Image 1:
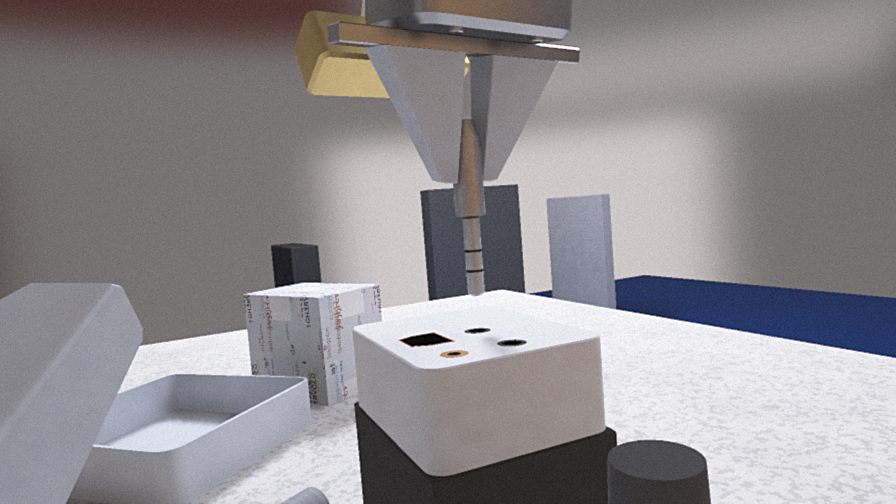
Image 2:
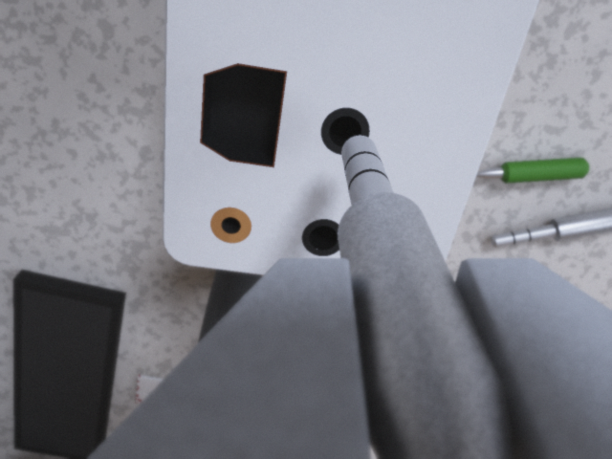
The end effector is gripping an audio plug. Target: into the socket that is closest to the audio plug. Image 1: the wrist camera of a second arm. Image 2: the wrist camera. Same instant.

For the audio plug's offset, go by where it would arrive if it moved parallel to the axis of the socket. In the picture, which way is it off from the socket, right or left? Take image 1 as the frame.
right
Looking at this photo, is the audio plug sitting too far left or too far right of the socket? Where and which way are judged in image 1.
It's sitting too far right.
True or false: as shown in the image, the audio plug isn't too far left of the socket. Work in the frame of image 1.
True
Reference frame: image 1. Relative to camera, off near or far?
Far
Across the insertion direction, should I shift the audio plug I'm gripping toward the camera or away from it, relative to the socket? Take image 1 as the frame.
I should shift it toward the camera.
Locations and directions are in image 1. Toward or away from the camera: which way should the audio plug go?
Toward the camera
